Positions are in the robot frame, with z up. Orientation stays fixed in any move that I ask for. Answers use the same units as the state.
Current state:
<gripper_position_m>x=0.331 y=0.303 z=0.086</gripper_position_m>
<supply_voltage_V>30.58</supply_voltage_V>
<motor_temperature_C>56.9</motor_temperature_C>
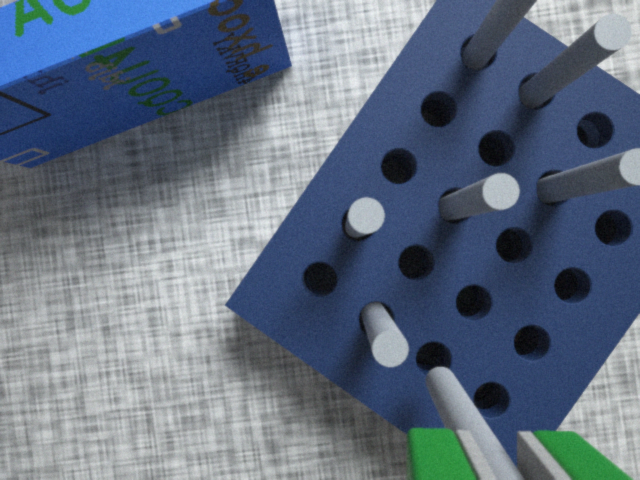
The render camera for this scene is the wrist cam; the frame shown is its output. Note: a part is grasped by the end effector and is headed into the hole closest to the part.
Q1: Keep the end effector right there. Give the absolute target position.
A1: x=0.331 y=0.303 z=0.086
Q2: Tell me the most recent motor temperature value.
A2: 56.9 C
